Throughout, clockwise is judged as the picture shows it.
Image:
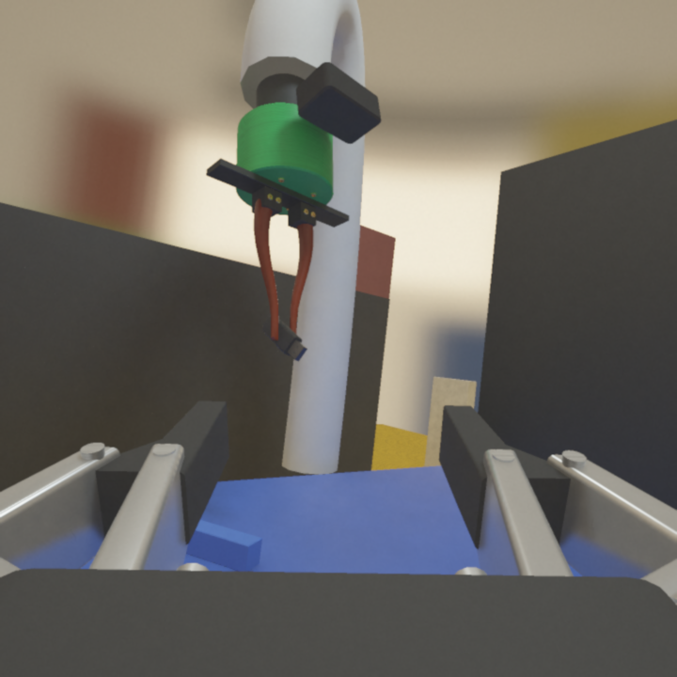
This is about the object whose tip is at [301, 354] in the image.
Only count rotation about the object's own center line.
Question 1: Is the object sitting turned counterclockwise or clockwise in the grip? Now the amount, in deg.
15 degrees clockwise
